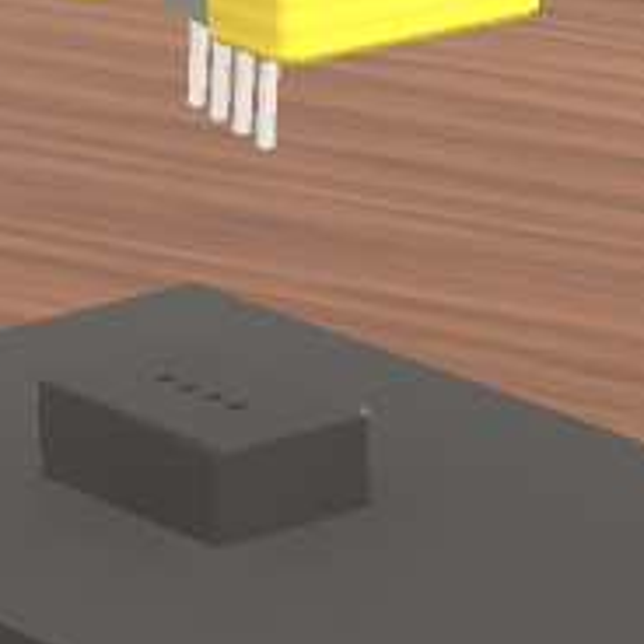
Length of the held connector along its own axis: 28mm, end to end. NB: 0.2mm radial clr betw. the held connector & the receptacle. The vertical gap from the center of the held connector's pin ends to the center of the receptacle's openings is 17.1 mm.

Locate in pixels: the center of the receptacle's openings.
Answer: (199, 391)
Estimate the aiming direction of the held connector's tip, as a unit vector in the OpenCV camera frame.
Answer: [-0.05, 0.91, 0.40]
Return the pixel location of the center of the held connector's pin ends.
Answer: (230, 124)
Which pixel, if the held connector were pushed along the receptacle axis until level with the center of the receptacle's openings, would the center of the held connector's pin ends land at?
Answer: (241, 389)
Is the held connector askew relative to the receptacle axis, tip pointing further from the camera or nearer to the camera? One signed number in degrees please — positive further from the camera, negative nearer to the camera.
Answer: +7.6
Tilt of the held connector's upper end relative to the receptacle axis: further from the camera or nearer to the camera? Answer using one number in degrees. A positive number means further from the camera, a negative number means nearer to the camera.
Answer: -7.6
